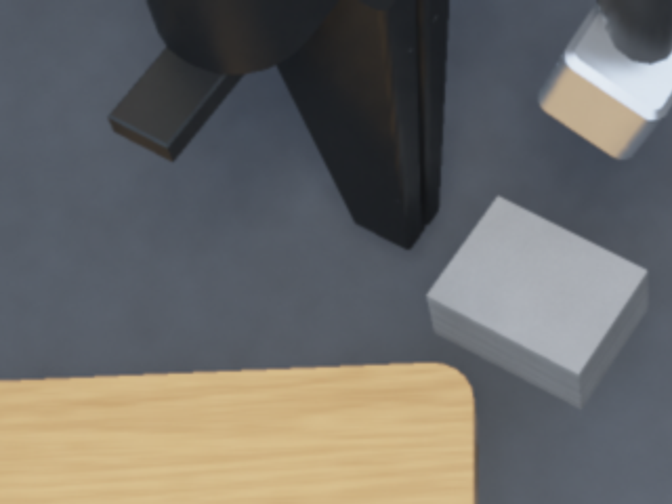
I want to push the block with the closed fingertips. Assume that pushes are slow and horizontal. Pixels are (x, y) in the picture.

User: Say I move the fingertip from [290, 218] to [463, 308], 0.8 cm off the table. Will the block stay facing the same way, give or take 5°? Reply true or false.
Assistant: false
